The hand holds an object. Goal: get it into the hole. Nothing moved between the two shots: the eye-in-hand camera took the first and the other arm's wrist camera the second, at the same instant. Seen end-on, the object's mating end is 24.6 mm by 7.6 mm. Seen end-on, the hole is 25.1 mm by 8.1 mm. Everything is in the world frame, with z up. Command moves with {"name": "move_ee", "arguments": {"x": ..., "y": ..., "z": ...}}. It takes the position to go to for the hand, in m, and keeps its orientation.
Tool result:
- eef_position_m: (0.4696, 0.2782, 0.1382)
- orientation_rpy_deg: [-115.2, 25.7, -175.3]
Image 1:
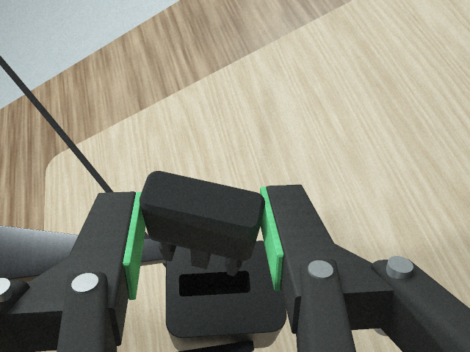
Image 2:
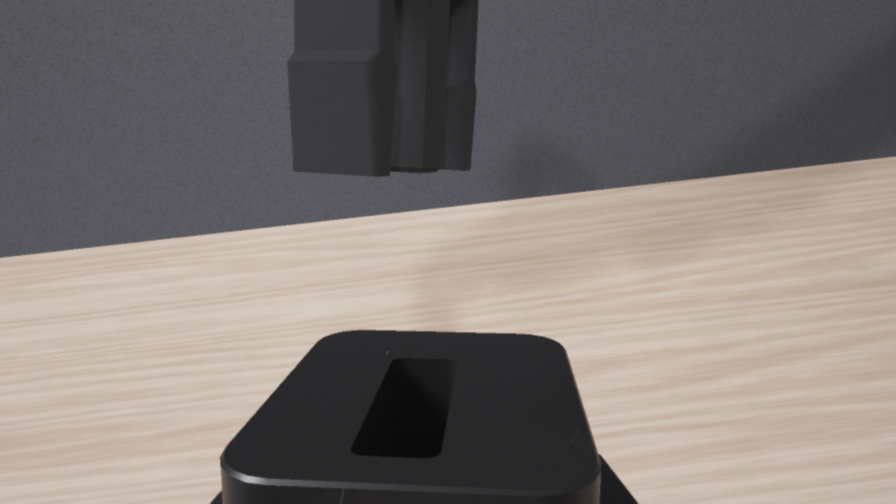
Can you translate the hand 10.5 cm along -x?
{"name": "move_ee", "arguments": {"x": 0.3646, "y": 0.2782, "z": 0.1382}}
